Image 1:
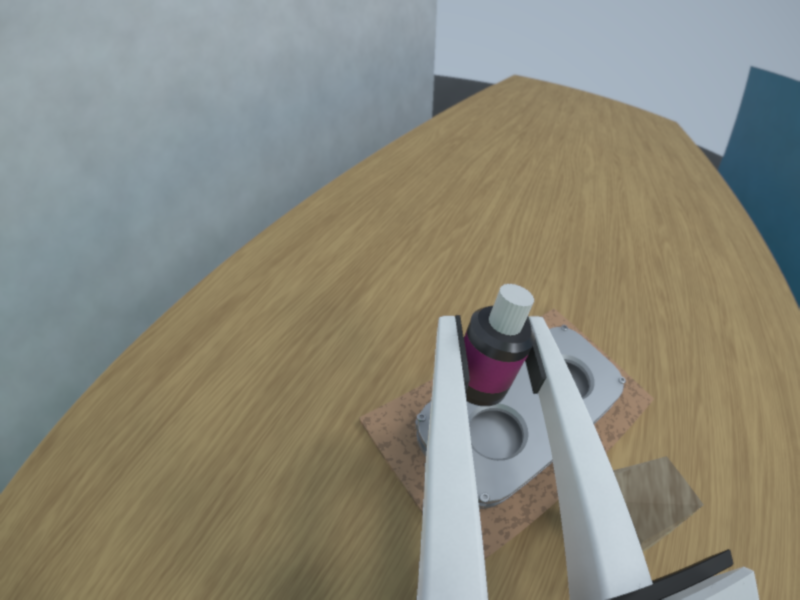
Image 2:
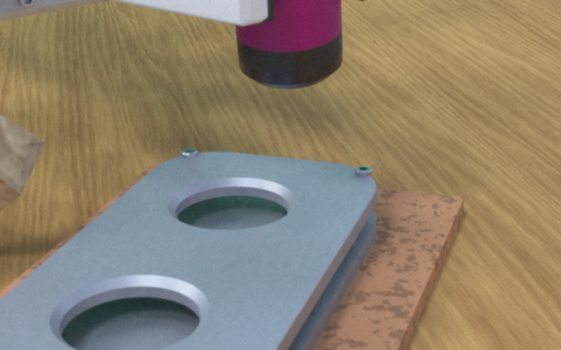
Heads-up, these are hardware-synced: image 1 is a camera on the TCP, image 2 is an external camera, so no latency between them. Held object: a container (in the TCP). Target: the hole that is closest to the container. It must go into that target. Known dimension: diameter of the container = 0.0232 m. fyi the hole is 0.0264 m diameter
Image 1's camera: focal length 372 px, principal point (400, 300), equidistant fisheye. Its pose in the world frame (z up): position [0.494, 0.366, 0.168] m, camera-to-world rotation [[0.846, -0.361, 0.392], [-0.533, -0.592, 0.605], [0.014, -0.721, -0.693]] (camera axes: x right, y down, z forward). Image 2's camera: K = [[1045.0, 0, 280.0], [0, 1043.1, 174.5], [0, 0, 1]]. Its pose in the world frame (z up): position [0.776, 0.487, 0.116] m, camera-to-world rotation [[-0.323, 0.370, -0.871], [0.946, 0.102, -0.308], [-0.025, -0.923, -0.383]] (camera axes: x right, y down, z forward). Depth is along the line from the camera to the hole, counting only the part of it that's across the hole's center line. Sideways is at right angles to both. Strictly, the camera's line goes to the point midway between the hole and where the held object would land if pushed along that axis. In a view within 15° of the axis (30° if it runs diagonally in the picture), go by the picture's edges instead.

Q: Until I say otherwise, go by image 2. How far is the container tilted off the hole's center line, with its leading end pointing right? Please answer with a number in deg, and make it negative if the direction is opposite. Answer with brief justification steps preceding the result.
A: Leading end at (291, 68)
10 mm back along its center line: (288, 28)
If it were straight, that would be at (290, 25)
The difference has a component of 1.9 px left
At about 4.55 px/mm, that's 1.9 / 4.55 = 0.4 mm
Its back end leans asin(0.4 / 10) = 2° that way, so its leading end points right
Final answer: 2

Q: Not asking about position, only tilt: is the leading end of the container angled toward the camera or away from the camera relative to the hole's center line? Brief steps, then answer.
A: If it were straight, the container would be seen about 73° from end-on
It's seen about 63° from end-on
Its back end leans 73 - 63 = 10° toward the camera, so its leading end points away from the camera
Final answer: Away

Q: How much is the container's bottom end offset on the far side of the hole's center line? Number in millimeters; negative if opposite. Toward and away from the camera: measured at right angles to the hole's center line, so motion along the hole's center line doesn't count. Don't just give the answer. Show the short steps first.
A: Image 2: leading end at (291, 68), hole at (232, 202)
Image 1: leading end at (477, 385), hole at (497, 430)
Let g be the gap along the axis, d the offset away from image 2's camera, and s the offset to the right in image 2
s ≈ 14.6 mm
In image 2 it looks 29.3 mm out along the axis: 0.91 g + 0.41 d - 0.01 s = 29.3
In image 1 it looks 12.2 mm out along the axis: 0.49 g - 0.87 d + 0.07 s = 12.2
Solving: g = 30.4 mm, d = 4.3 mm
Final answer: 4.3

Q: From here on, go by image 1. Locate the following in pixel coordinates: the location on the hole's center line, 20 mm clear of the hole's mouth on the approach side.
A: (508, 409)

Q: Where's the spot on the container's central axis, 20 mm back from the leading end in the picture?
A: (493, 349)

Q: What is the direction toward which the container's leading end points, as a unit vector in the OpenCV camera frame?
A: [-0.15, 0.79, 0.60]

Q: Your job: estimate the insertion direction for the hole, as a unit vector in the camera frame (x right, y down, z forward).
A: [-0.01, 0.72, 0.69]

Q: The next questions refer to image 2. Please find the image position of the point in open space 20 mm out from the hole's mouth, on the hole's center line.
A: (228, 120)

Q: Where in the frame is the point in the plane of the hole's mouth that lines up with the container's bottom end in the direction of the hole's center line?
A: (294, 192)

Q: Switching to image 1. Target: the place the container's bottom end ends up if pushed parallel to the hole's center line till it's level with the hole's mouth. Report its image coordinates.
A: (465, 421)
